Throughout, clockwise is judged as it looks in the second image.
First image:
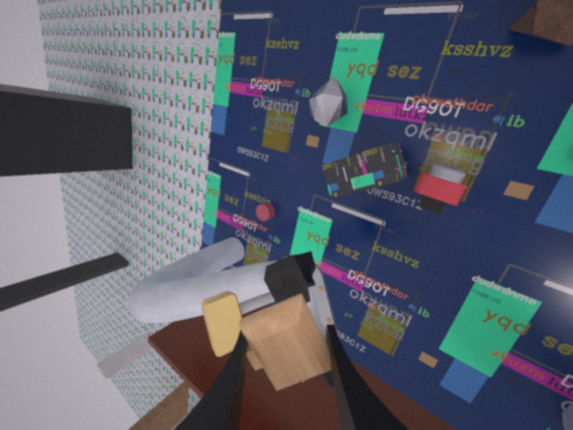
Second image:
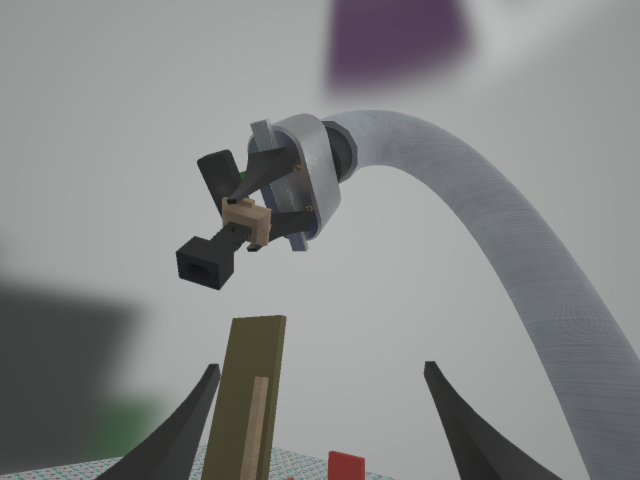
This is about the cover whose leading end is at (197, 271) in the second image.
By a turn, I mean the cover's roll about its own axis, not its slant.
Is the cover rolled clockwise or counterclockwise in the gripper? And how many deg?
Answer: Clockwise, 24.2°
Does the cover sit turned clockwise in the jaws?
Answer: Yes
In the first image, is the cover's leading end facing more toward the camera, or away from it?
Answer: Away
